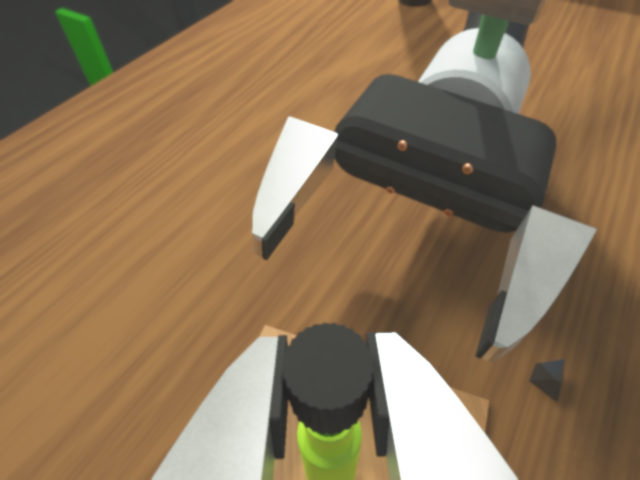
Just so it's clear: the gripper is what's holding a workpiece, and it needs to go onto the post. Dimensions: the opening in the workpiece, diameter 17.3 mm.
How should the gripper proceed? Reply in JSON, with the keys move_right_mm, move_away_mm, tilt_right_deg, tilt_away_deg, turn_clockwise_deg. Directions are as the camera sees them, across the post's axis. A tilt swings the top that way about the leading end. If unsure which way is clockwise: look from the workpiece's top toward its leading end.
{"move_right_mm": -0.1, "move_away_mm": 1.1, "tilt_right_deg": 0, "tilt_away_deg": 0, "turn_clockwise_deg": 0}
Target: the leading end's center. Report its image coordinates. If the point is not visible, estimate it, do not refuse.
(328, 393)
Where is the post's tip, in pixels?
(328, 414)
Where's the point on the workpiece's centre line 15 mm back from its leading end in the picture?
(328, 370)
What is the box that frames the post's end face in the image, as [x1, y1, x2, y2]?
[302, 388, 355, 442]
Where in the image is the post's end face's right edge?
(355, 413)
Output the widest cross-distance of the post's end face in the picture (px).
54 px
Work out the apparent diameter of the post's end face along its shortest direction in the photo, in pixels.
52 px
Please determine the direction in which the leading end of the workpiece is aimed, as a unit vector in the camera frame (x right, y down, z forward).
[0.03, 0.63, 0.78]
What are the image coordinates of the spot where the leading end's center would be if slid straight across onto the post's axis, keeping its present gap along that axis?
(328, 388)
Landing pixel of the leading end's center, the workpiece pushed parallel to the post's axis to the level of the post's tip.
(329, 418)
